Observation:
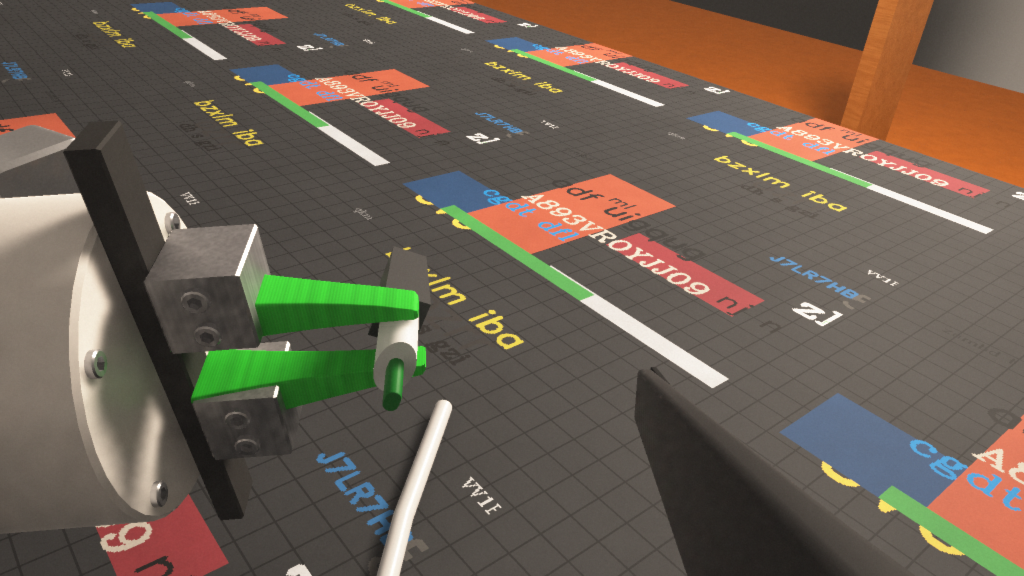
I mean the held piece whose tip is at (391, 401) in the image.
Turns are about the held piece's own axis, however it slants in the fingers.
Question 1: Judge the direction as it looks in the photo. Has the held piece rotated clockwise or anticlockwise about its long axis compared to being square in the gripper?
Clockwise
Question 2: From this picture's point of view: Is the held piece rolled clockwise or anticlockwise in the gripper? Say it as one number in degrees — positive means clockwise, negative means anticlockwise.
25
